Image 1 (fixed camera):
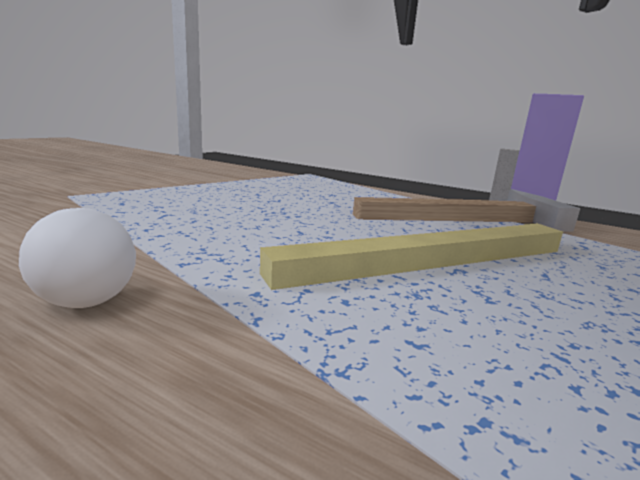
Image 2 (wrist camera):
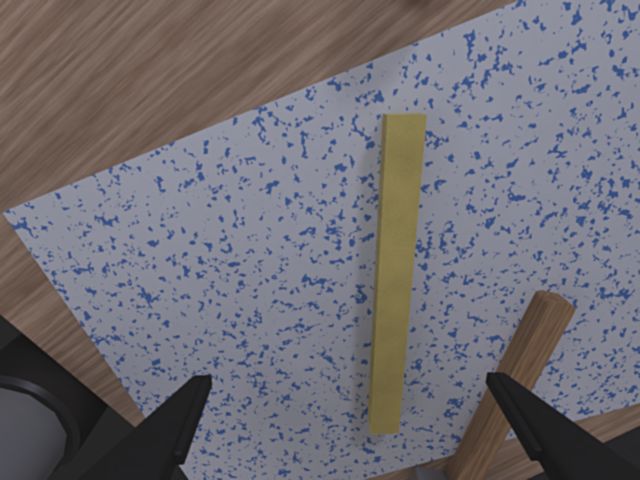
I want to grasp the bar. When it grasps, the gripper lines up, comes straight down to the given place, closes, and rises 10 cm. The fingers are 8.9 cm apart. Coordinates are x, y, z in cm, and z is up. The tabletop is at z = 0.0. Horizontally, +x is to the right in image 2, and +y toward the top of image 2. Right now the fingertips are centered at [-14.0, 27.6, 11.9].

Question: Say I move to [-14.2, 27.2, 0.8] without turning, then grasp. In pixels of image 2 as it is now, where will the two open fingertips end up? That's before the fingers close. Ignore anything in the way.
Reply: [255, 256] and [404, 255]

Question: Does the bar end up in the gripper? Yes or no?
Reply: No
